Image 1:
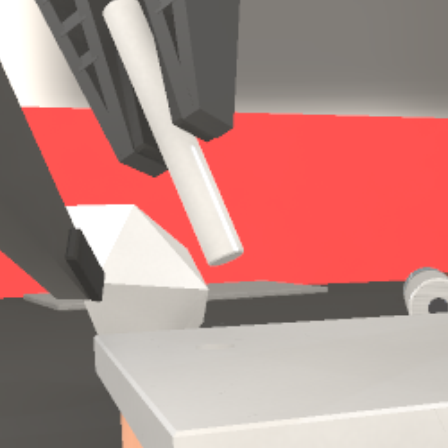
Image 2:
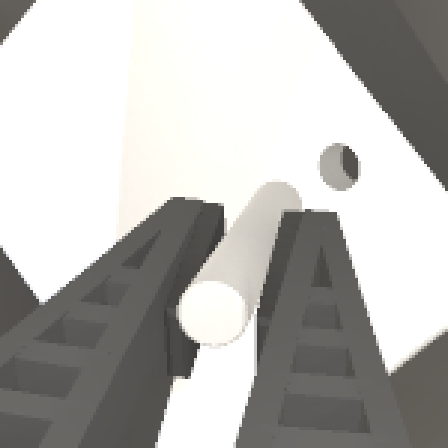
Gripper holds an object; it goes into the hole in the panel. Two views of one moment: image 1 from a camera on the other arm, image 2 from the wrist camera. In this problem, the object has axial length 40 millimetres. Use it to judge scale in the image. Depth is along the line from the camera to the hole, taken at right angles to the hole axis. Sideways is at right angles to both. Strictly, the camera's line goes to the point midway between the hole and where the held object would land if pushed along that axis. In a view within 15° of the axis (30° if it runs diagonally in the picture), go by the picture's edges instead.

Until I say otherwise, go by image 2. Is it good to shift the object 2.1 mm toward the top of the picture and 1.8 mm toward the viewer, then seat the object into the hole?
No. Swing the object's tail end 9 degrees toward the top of the picture and 23 degrees away from the viewer, pivoting on its leading end. Then make that move, and slide it straight in.
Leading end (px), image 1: x=227, y=259
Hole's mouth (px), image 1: x=215, y=346
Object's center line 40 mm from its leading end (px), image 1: x=120, y=8
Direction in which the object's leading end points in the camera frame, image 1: [0.39, 0.92, -0.05]
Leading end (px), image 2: x=277, y=204
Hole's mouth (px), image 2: x=339, y=167
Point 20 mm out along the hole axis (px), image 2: x=247, y=193
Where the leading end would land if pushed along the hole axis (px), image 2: x=331, y=187
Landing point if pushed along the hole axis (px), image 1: x=230, y=344
